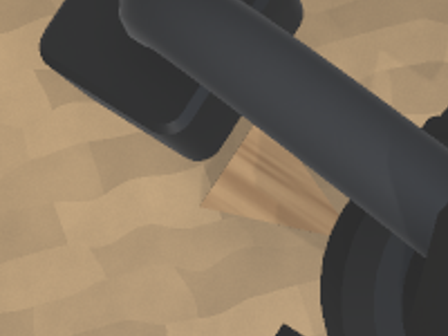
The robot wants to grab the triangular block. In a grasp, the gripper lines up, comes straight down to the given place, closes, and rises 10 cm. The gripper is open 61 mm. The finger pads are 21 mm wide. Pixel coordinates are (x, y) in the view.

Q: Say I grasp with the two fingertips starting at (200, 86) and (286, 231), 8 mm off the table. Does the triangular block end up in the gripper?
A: No
